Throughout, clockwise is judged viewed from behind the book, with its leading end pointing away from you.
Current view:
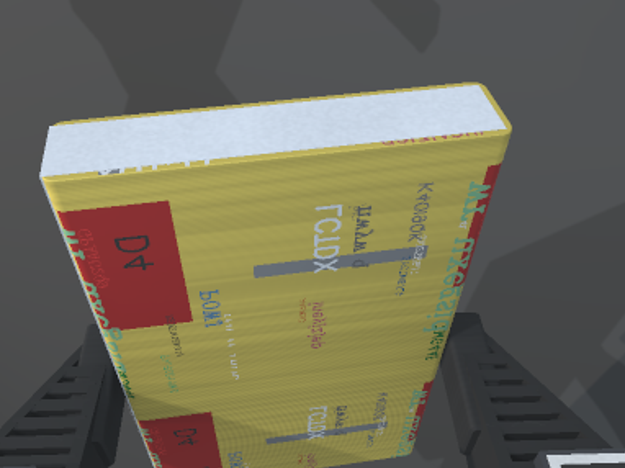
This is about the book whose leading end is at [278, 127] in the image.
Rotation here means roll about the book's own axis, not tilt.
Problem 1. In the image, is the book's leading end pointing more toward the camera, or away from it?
toward

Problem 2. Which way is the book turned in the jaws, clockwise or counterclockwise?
clockwise

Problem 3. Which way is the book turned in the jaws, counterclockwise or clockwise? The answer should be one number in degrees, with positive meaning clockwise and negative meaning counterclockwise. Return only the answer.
7
